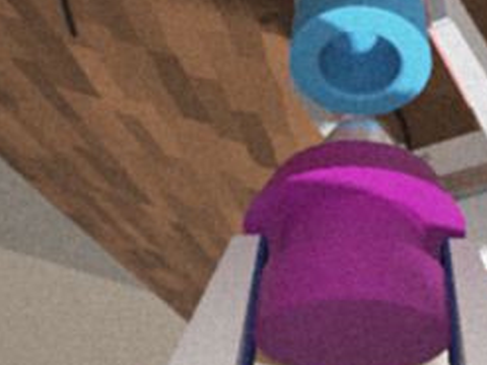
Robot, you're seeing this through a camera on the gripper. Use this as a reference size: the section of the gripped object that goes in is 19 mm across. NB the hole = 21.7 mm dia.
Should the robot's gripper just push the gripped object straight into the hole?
Yes. It's lined up and straight, so push it straight in.
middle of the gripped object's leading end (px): [358, 134]
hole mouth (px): [359, 67]
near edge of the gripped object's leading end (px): [358, 116]
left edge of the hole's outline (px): [317, 66]
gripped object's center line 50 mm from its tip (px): [352, 339]
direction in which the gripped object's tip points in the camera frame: [-0.01, -0.79, 0.62]
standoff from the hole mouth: 23.2 mm
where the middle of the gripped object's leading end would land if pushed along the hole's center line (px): [359, 67]
